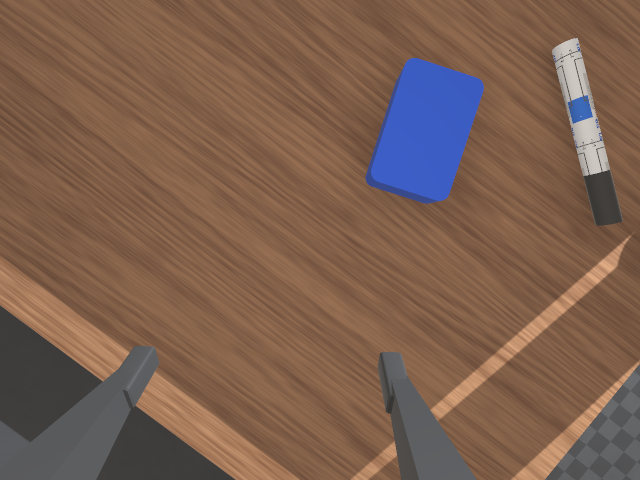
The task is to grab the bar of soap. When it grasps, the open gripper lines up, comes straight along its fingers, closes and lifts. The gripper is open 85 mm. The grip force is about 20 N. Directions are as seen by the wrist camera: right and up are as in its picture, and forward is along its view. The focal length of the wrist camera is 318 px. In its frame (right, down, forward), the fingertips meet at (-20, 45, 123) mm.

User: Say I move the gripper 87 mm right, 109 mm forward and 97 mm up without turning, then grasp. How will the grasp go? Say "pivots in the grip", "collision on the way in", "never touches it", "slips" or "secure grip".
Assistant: secure grip

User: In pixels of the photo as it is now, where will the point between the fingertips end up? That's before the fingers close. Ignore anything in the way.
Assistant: (412, 169)

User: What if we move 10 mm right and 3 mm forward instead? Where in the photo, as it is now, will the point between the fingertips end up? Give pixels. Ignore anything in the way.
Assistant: (294, 354)

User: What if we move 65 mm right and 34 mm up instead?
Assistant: (438, 268)
